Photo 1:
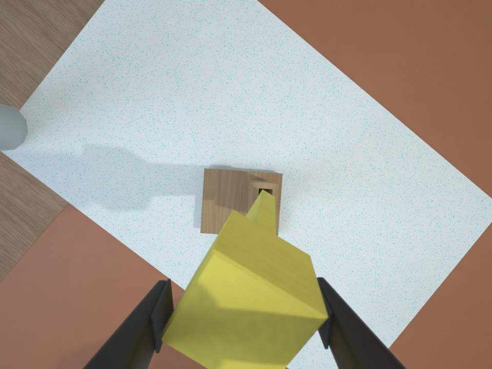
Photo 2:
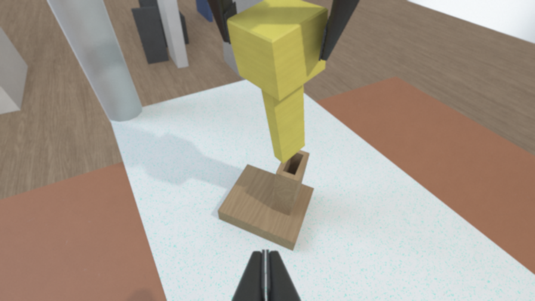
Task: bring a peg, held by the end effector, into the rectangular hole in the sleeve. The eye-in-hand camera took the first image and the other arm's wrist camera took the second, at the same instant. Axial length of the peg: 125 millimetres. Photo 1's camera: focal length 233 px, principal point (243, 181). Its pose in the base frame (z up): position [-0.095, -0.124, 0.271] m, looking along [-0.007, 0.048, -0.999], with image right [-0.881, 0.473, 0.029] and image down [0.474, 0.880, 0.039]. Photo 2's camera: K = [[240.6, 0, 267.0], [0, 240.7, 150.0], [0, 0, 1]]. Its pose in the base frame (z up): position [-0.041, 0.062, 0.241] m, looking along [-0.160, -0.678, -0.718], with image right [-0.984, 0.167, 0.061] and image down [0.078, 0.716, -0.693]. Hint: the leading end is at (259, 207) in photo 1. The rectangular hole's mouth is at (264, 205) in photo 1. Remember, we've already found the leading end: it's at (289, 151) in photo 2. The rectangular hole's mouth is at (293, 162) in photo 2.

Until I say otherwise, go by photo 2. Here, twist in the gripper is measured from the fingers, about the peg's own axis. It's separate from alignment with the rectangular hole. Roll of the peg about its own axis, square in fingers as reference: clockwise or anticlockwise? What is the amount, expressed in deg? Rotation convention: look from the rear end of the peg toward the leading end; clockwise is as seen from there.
31° clockwise

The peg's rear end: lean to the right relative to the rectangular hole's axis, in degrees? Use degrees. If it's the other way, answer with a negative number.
-10

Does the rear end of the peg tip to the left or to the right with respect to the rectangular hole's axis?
left

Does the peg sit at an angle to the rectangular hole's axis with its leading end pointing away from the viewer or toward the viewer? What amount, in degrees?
9° away

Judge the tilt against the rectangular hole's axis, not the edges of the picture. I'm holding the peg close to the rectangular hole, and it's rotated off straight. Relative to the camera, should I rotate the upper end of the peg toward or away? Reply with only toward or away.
away

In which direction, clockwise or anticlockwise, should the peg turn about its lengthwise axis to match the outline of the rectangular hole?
anticlockwise

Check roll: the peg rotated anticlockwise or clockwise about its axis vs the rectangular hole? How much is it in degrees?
27° clockwise
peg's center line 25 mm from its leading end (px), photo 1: (257, 218)
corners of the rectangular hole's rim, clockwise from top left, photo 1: (258, 188), (272, 189), (270, 221), (256, 220)
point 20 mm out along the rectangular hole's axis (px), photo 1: (267, 208)
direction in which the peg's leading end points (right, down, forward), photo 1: [0.12, -0.21, 0.97]
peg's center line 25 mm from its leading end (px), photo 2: (287, 133)
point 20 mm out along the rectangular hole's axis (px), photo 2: (296, 148)
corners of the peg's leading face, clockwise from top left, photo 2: (274, 156), (296, 139), (305, 145), (283, 163)
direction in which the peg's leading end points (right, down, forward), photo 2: [0.14, 0.60, 0.79]
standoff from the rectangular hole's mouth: 14 mm
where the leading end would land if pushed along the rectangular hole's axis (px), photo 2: (288, 160)
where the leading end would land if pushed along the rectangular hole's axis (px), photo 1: (258, 204)

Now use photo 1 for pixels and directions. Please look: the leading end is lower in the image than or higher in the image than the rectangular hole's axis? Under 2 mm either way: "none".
none

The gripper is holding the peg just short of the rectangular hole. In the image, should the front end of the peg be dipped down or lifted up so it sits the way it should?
down
